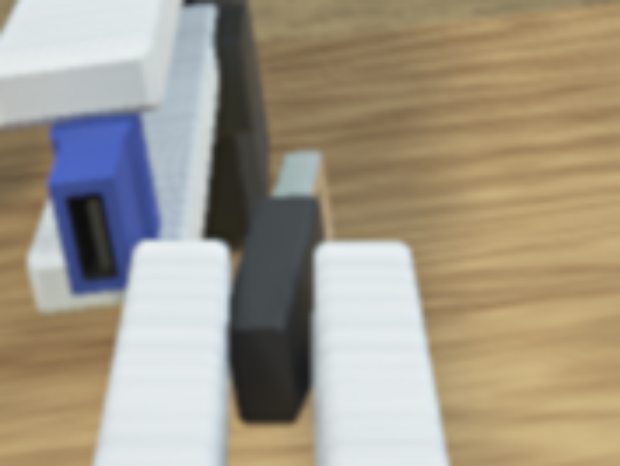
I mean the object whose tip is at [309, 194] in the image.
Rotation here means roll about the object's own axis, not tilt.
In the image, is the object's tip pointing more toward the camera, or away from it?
Away

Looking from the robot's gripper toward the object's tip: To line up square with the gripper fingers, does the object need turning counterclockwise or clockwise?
Clockwise

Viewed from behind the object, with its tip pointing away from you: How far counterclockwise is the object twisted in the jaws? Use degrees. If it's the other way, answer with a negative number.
+8

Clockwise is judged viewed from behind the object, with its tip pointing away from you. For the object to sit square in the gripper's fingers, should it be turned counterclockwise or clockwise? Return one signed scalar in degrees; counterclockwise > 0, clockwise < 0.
-8
